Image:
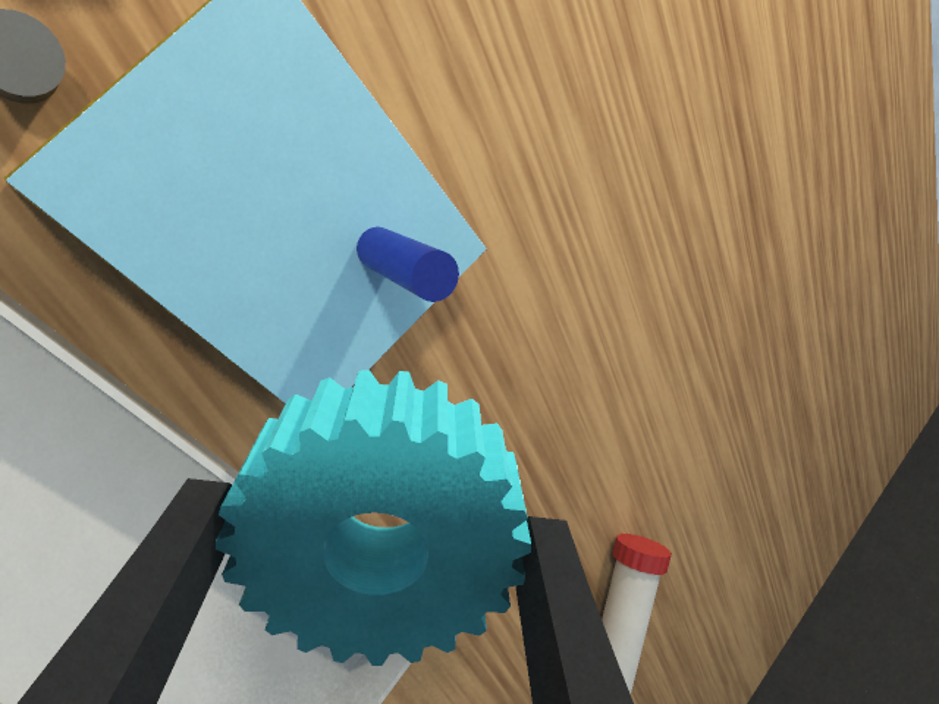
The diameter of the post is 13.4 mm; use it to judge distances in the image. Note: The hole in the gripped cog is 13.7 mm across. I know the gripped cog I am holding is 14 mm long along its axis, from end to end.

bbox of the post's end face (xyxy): [411, 250, 458, 301]
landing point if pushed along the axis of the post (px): [291, 359]
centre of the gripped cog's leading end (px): [384, 491]
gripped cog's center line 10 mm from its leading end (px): [378, 536]
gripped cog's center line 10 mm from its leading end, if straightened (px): [410, 528]
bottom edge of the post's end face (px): [436, 301]

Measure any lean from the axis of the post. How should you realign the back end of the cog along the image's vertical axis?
Tilt it up

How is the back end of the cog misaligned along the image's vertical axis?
Tilted down
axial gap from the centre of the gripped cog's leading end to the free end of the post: 61.8 mm
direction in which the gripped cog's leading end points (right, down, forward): [-0.04, -0.39, 0.92]

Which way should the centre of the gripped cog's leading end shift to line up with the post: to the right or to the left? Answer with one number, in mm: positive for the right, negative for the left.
38.1

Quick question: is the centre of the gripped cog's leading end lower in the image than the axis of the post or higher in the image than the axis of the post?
lower
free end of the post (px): [435, 276]
